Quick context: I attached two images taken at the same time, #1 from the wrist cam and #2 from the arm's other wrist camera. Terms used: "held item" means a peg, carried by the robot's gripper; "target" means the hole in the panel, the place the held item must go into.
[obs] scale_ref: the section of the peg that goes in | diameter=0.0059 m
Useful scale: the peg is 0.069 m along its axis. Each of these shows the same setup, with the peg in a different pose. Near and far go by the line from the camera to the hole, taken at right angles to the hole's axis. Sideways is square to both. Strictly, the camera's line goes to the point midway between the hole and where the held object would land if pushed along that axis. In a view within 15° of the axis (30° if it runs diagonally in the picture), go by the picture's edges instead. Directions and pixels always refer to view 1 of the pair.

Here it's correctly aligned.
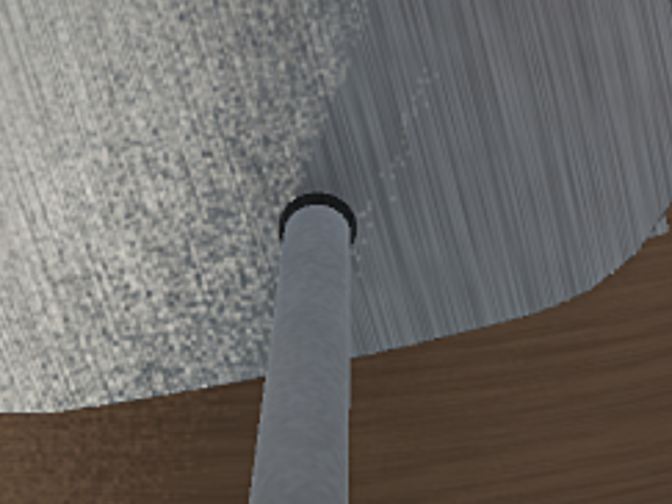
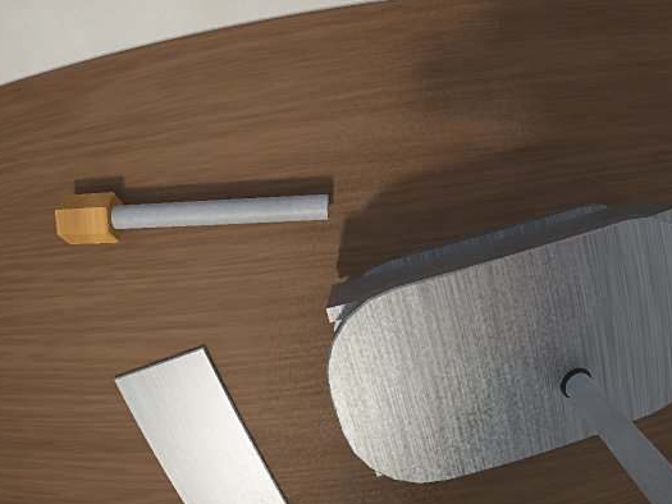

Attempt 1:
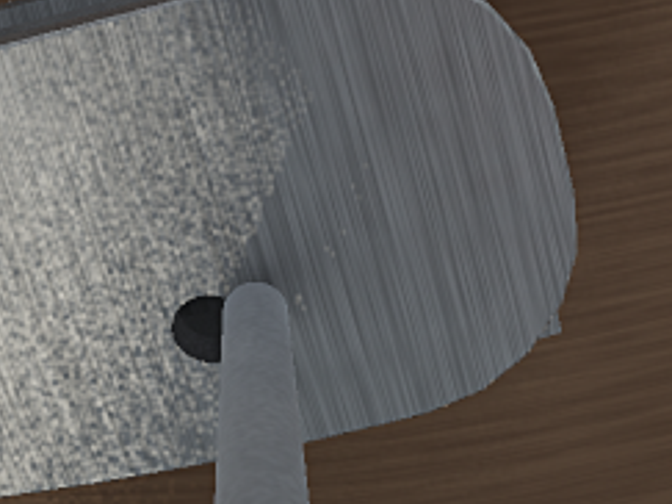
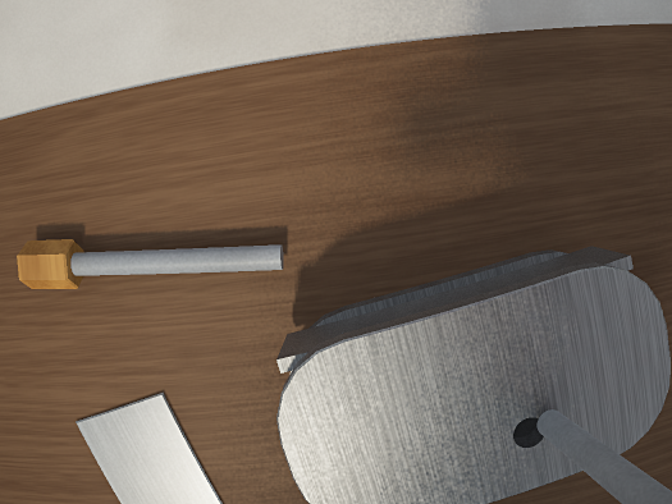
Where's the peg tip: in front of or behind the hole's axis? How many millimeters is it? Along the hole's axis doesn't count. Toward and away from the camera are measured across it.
In front, 2.6 mm

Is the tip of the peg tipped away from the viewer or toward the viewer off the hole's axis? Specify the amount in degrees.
Away, 5 degrees

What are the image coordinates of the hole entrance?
(210, 329)

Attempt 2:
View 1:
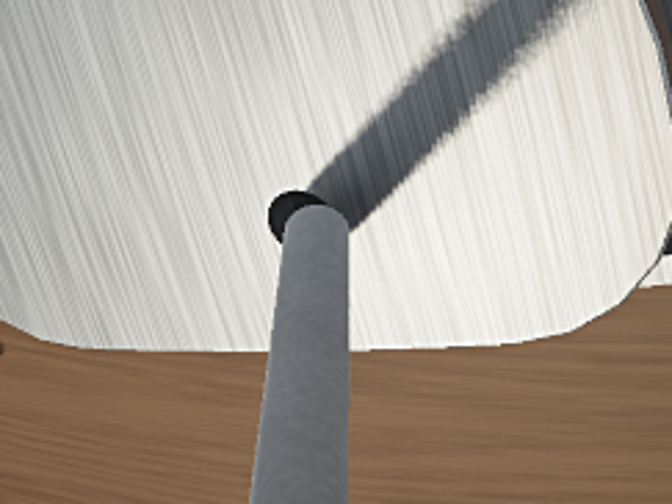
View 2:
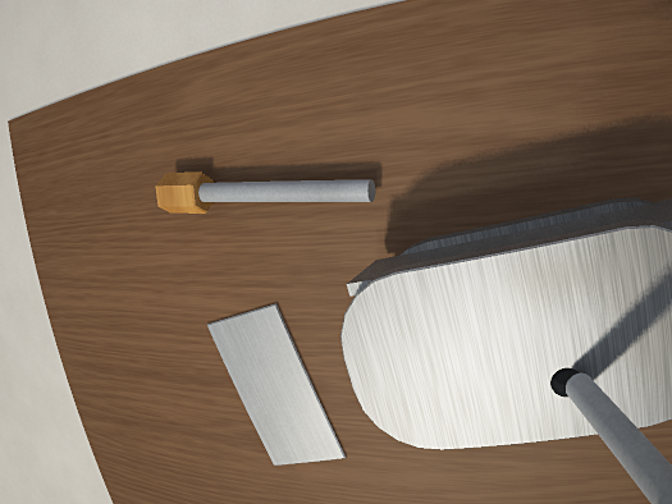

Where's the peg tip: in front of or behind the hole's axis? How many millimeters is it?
In front, 2.1 mm

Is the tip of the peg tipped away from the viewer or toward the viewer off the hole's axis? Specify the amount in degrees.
Away, 16 degrees

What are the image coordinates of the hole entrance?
(303, 224)
